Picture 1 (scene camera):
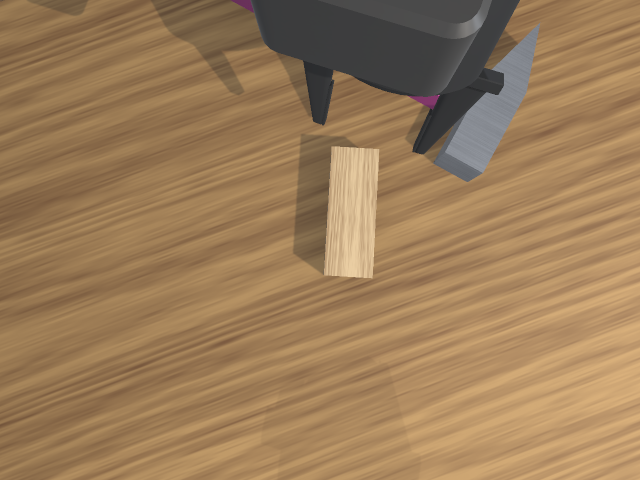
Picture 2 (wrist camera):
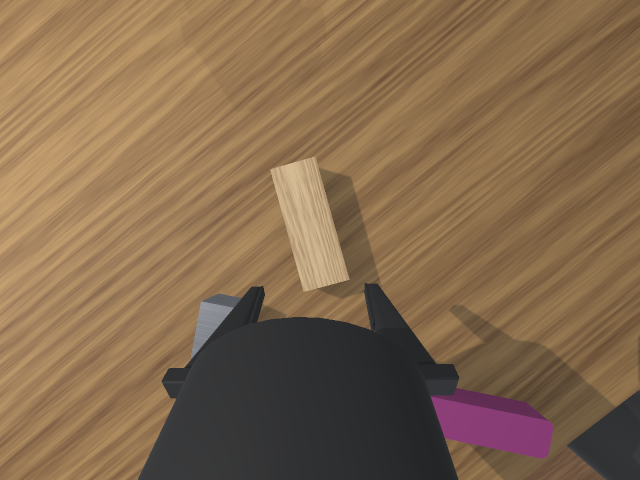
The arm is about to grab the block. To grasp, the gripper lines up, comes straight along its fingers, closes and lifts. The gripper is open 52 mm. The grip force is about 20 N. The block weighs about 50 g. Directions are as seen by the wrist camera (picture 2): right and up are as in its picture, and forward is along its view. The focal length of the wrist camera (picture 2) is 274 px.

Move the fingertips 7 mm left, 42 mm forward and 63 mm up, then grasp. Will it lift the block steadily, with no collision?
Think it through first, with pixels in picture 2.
Open fingertips: (267, 186) and (343, 182)
Their height above the table: 34 mm
Way in: clear.
Between the pads: nothing. They close 4 mm short of it.
Answer: No
